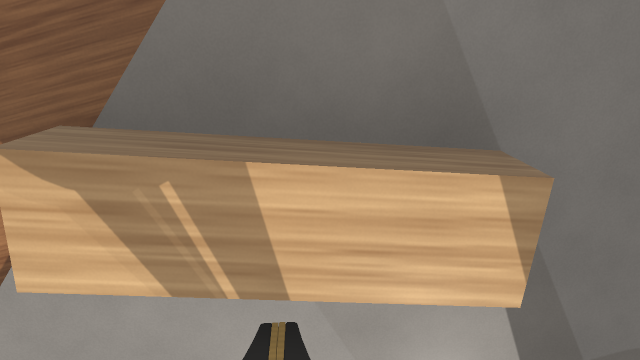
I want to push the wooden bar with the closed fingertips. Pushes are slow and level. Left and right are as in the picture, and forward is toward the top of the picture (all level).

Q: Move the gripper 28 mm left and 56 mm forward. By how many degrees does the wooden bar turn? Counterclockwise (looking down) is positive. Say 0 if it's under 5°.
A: -22

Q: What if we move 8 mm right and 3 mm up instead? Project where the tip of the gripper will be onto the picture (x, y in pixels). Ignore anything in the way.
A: (300, 331)
